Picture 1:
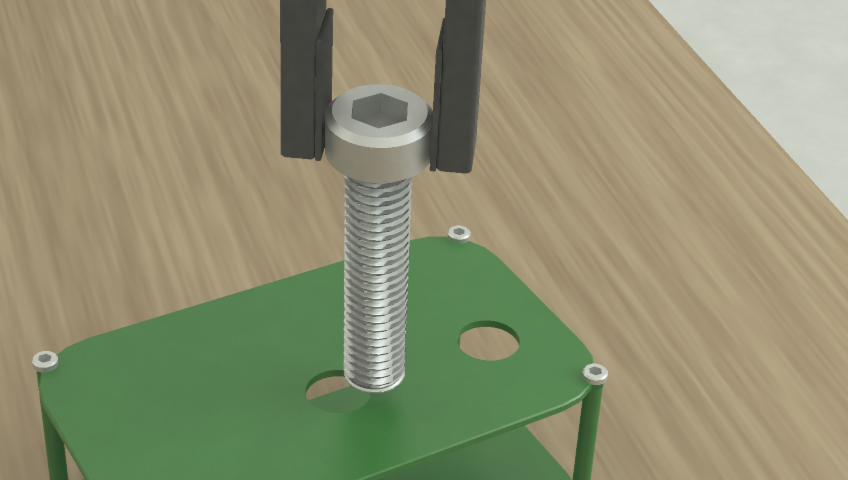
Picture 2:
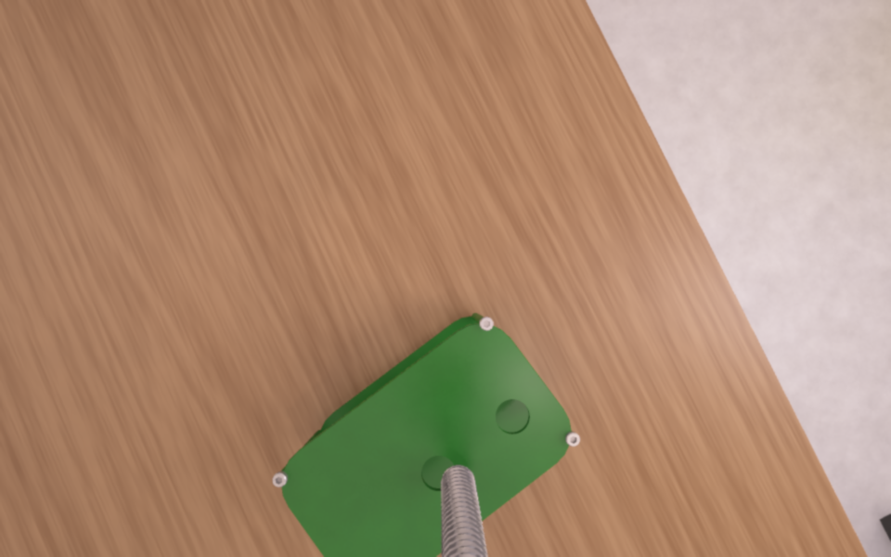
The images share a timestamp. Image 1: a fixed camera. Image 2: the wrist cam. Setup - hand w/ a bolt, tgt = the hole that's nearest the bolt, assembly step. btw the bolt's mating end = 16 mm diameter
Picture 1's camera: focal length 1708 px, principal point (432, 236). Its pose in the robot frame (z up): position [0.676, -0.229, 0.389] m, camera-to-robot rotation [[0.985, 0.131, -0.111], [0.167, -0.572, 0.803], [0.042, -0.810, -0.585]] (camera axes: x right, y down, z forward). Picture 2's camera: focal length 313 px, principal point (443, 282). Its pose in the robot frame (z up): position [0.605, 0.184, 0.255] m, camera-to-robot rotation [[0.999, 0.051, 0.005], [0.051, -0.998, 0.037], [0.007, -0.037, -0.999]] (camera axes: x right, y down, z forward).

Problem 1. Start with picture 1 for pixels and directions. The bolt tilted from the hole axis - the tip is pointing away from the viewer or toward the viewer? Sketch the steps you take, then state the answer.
Tip at (374, 373)
50 mm back along its center line: (377, 217)
If it were straight, that would be at (378, 212)
The difference has a component of 4.7 px toward the viewer
At about 2.43 px/mm, that's 4.7 / 2.43 = 1.9 mm
Its rear end leans asin(1.9 / 50) = 2° that way, so its tip points away from the viewer
Final answer: Away
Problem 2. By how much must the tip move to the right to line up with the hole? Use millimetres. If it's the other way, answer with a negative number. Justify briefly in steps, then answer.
Tip at (374, 373), hole at (338, 391)
Gap along the axis ≈ 6.9 mm
Pushed straight in, it lands at (373, 394)
Its miss has a component of 35.2 px to the right
Scale that way ≈ 3.9 px/mm
Offset = 35.2 / 3.9 = 9.0 mm
Final answer: -9.0
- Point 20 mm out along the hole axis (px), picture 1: (339, 330)
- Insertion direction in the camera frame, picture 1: [-0.04, 0.81, 0.59]
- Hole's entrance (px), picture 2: (438, 473)
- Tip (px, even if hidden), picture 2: (458, 480)
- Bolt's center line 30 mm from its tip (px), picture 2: (462, 532)
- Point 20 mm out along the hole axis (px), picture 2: (438, 500)
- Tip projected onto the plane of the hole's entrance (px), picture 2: (457, 472)
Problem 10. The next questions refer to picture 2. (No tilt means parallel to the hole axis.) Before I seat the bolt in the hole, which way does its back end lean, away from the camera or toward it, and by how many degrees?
Away from the camera, by 2 degrees.
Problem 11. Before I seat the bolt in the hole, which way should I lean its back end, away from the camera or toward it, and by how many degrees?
Toward the camera, by 2 degrees.
